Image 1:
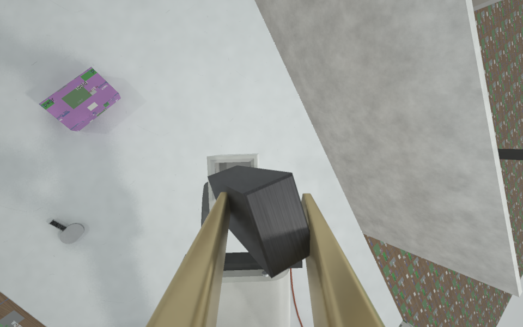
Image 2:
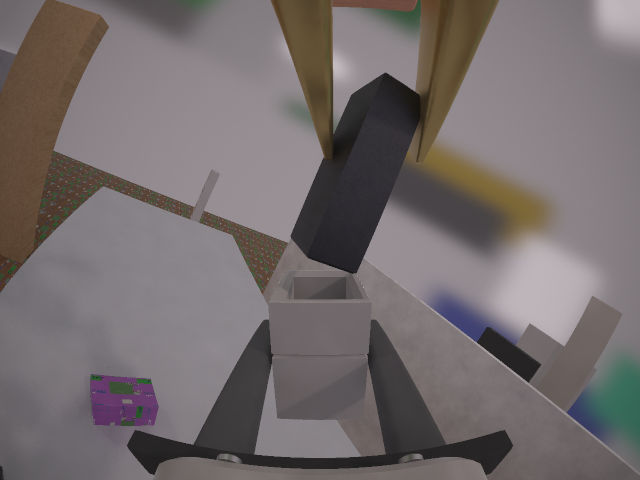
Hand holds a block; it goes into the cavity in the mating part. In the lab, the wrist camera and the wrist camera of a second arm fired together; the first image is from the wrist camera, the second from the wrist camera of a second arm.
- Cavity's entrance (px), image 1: [233, 189]
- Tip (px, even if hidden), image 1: [230, 194]
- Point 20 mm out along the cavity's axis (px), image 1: [228, 196]
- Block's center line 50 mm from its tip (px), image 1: [266, 215]
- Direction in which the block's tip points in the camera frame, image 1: [-0.39, -0.04, 0.92]
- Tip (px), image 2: [319, 254]
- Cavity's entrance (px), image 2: [320, 282]
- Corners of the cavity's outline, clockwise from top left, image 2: [293, 272], [346, 272], [356, 297], [283, 297]
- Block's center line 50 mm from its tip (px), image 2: [374, 124]
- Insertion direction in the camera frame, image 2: [0.00, 0.99, 0.12]
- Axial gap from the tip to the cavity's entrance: 10 mm
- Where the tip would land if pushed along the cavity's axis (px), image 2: [319, 283]
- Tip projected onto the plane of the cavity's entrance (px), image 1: [233, 191]

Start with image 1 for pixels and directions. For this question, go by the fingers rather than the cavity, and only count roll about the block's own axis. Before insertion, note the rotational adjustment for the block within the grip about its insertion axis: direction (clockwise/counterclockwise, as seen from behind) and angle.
Clockwise, 20°

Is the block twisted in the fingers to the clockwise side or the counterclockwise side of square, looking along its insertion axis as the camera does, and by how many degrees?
the counterclockwise side, 20 degrees

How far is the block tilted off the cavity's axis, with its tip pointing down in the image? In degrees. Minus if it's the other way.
+1

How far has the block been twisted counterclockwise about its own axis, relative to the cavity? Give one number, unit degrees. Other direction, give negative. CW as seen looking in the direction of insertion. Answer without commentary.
+17

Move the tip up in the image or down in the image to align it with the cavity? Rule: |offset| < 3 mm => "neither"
neither

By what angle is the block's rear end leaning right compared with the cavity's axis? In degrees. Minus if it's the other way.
+23

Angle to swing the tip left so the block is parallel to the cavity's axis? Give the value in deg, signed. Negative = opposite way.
-23

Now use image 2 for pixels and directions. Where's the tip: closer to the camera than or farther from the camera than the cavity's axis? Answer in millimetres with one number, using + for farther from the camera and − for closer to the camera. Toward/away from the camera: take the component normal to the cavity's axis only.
-1

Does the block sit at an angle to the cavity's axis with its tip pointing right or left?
Left

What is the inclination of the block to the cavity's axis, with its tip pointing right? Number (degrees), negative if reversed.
-23
